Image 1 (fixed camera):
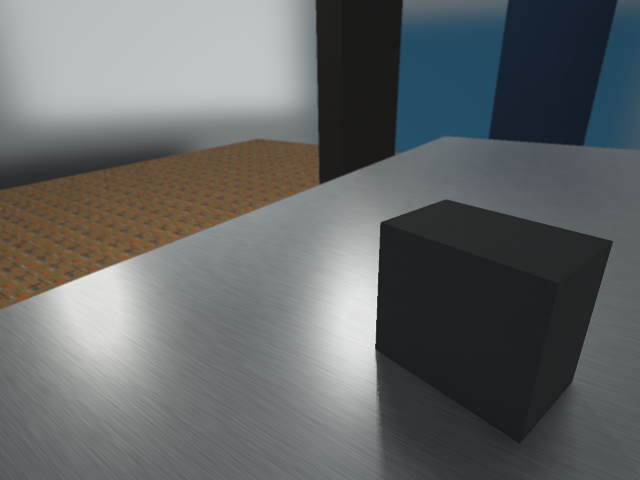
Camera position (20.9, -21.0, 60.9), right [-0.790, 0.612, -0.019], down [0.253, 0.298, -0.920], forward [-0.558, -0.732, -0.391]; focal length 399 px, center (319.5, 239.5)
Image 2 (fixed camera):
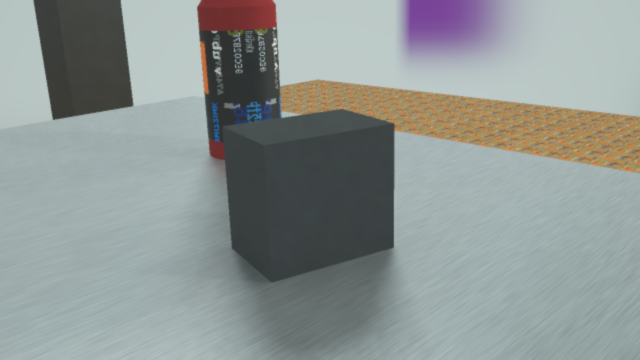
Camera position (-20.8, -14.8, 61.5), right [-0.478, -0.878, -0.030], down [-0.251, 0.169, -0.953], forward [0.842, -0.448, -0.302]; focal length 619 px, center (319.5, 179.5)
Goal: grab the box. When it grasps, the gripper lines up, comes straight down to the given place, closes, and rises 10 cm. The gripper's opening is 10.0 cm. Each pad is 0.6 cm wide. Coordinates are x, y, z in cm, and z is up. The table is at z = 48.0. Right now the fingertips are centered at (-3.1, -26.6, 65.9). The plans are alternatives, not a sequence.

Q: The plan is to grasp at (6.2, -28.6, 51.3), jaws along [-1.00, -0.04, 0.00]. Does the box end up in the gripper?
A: Yes

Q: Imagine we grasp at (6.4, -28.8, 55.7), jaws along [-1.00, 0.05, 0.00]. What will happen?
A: The fingers miss it, and close on air.

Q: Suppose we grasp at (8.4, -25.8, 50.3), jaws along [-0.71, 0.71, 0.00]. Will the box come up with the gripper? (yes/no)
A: no
